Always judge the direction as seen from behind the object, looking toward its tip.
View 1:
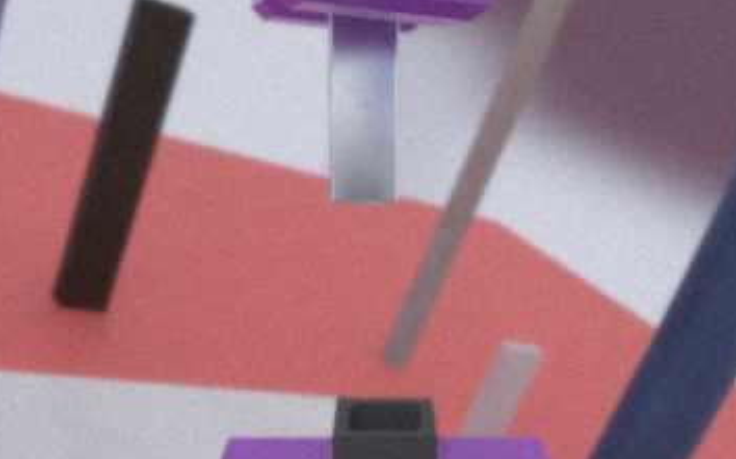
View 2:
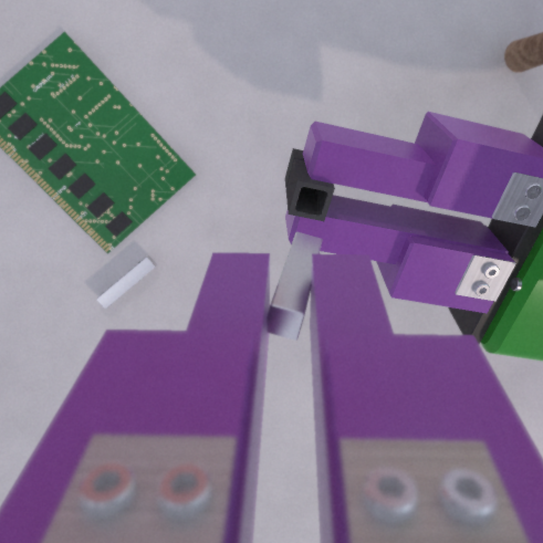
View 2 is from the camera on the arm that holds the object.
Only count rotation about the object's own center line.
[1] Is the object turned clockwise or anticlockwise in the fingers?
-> Clockwise
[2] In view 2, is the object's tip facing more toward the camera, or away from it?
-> Away
